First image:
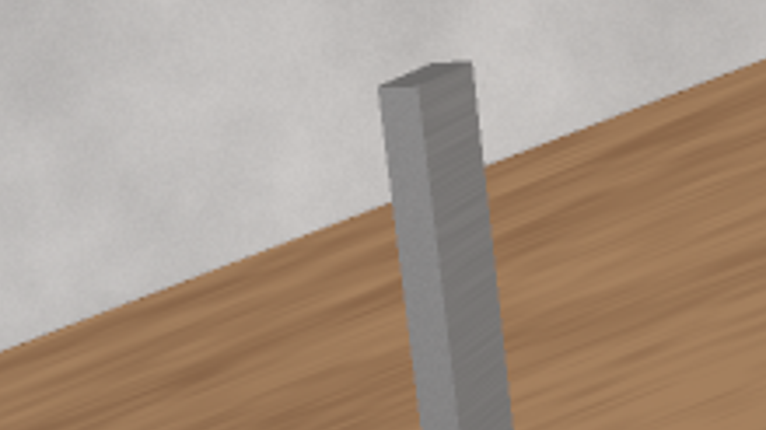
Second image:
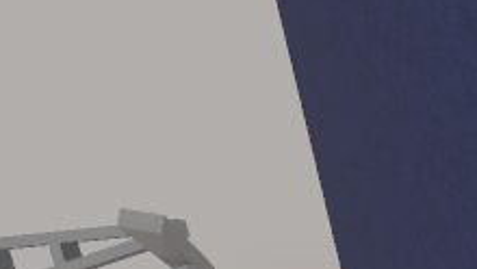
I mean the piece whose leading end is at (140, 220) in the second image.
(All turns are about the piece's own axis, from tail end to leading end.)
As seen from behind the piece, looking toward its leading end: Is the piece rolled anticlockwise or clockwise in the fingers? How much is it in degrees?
27.6° anticlockwise

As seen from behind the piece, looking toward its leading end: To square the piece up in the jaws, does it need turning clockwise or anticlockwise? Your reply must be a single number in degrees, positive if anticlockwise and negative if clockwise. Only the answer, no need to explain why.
-27.6
